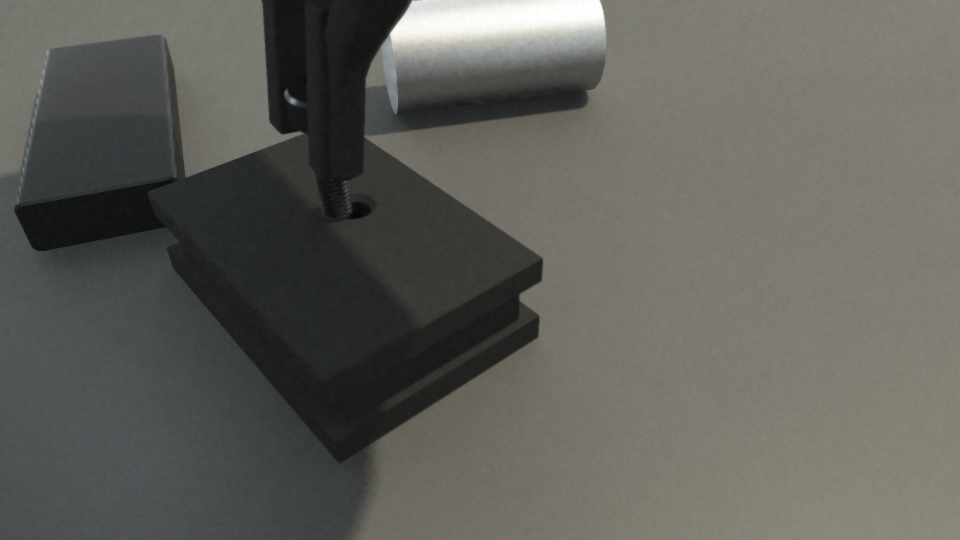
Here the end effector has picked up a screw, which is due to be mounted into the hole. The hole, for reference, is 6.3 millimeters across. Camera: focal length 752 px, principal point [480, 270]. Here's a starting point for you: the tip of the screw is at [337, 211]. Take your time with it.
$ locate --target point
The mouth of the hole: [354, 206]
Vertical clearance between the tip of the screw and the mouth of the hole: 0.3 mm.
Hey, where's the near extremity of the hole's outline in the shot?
[355, 215]
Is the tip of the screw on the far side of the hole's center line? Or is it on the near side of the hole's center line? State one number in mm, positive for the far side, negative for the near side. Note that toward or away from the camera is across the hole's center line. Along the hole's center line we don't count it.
-1.5
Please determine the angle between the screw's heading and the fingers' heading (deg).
8°
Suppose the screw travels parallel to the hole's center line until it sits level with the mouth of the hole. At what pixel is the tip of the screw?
[337, 212]
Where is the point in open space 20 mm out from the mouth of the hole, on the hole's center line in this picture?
[341, 112]
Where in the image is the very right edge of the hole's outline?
[370, 204]
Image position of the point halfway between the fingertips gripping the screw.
[314, 146]
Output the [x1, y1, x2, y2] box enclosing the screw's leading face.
[322, 202, 352, 221]
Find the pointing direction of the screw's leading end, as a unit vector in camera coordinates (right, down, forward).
[-0.01, 0.75, 0.66]
